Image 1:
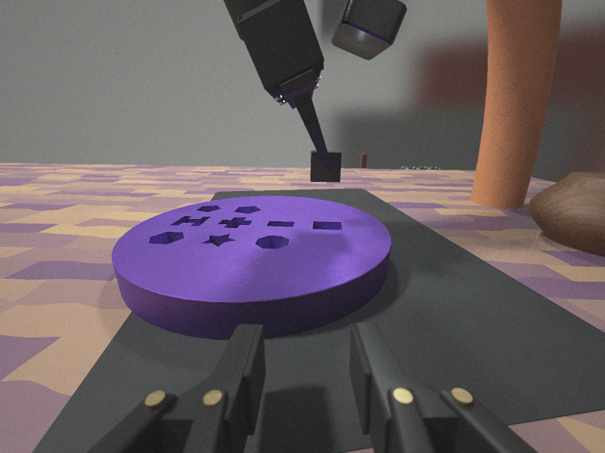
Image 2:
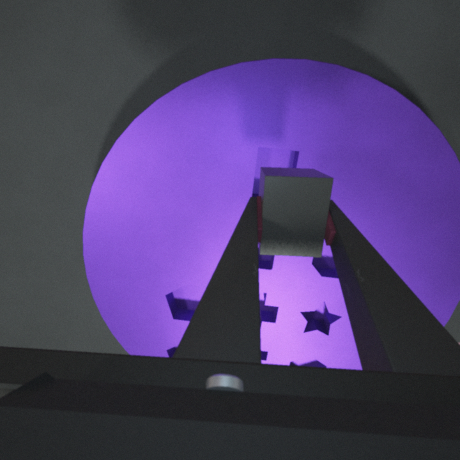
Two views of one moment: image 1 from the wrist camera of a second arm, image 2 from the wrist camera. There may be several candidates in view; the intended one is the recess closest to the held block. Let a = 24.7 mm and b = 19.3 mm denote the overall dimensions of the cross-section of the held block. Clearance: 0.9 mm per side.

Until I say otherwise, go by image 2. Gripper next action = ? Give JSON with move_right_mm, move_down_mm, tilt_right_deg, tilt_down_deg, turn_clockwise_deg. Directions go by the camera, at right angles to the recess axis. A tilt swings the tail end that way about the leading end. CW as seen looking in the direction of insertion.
{"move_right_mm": 0.7, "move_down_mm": -4.1, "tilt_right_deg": 0, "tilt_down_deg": 0, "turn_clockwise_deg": 4}
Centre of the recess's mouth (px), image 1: (327, 225)
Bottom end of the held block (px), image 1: (324, 180)
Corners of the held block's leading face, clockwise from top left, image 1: (310, 177), (337, 178), (340, 182), (310, 182)
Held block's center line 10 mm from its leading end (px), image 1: (324, 168)
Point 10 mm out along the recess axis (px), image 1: (327, 215)
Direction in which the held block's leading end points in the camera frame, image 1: [-0.01, 0.94, 0.35]
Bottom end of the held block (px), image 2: (283, 200)
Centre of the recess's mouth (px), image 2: (274, 175)
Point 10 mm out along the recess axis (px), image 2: (276, 177)
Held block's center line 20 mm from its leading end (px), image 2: (292, 214)
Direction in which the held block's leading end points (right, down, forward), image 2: [0.05, -0.33, 0.94]
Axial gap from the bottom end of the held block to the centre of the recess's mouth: 4.19 cm
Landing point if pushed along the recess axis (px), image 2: (273, 182)
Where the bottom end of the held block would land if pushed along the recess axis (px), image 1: (322, 225)
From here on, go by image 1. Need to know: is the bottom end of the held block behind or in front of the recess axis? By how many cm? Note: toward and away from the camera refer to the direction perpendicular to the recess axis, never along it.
Behind, 0.02 cm
